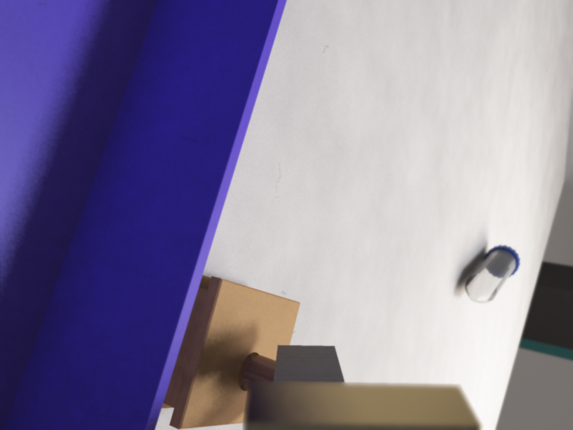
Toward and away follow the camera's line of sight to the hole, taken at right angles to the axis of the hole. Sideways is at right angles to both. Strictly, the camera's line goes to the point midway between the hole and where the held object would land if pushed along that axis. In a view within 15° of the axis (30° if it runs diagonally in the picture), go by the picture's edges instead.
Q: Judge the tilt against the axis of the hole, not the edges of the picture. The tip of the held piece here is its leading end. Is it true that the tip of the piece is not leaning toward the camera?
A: Yes

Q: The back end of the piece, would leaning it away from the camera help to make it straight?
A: Yes

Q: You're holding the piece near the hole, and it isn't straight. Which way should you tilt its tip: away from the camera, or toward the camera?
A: toward

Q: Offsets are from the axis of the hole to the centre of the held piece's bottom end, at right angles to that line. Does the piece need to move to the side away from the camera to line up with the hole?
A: No

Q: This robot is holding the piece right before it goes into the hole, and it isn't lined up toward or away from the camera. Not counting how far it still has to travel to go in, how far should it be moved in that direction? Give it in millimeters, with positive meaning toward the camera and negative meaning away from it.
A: +2.2 mm
